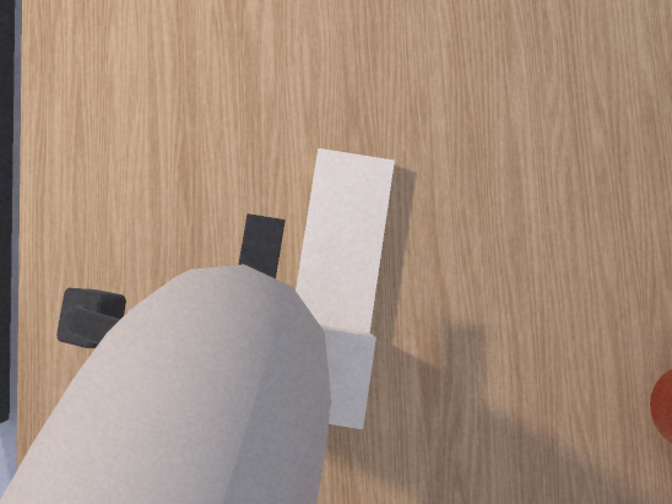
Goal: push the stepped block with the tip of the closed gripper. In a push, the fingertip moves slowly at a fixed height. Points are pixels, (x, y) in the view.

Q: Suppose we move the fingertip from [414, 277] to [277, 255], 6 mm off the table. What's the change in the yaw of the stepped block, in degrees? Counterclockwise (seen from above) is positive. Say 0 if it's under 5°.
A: 51
